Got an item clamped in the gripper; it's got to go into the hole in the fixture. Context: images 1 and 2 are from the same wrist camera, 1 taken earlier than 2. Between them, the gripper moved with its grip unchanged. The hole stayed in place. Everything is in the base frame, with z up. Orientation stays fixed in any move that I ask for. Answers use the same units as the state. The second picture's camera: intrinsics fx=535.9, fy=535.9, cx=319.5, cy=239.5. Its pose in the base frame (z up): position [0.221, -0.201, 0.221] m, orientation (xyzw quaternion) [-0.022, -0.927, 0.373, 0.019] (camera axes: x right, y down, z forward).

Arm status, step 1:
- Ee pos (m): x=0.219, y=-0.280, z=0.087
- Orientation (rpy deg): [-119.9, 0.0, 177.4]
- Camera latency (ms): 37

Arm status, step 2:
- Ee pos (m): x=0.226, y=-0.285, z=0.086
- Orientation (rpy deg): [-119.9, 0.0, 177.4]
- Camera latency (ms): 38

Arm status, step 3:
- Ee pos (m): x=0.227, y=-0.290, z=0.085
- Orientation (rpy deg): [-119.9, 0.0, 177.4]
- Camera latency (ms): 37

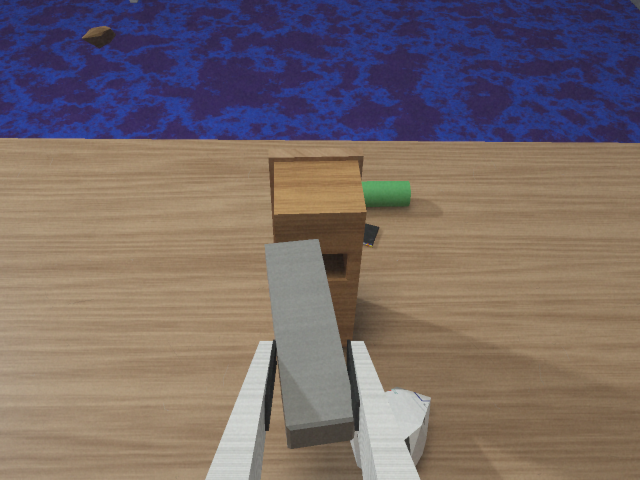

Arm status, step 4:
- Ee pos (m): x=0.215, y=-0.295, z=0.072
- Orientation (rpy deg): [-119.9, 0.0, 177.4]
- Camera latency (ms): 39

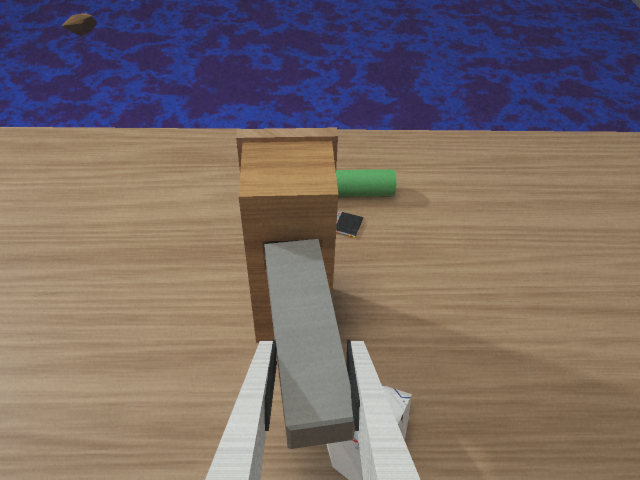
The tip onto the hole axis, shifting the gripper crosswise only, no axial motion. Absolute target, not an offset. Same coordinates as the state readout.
x=0.215, y=-0.295, z=0.066
